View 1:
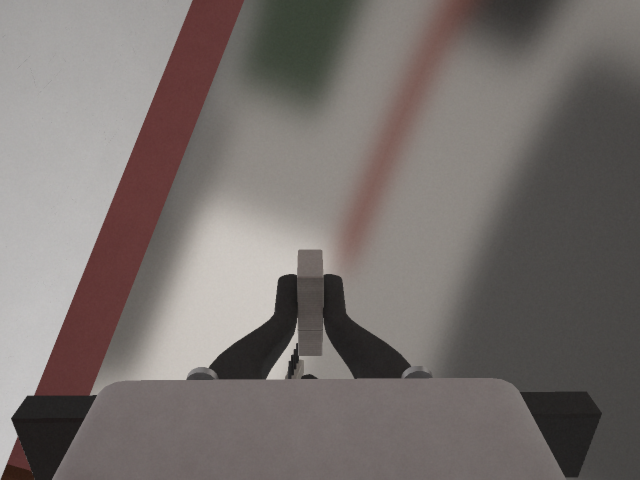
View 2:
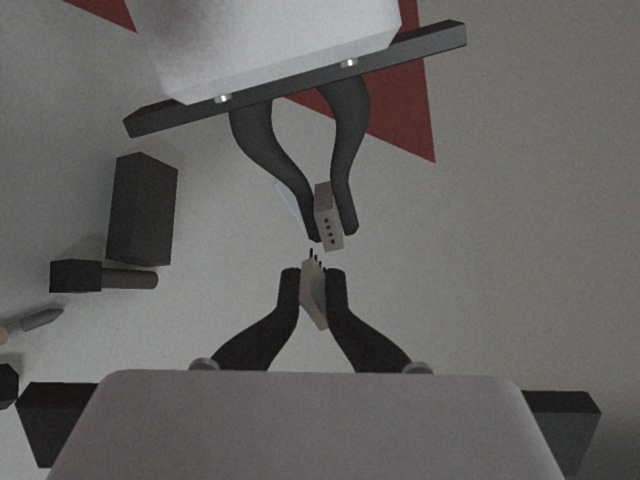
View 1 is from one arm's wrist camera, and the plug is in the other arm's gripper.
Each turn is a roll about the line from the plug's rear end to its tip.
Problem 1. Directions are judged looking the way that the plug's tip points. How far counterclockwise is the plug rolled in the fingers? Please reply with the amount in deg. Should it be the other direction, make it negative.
31
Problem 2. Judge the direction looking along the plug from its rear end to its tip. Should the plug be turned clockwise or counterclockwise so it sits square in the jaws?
clockwise
